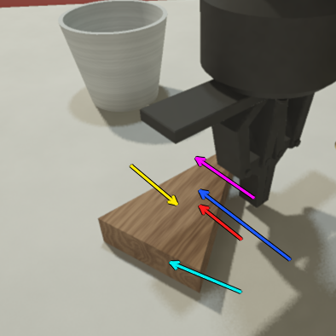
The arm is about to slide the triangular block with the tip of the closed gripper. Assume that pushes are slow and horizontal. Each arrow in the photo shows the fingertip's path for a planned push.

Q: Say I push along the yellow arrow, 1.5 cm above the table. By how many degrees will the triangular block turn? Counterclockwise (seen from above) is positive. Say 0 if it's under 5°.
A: 0

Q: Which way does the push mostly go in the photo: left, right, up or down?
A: right
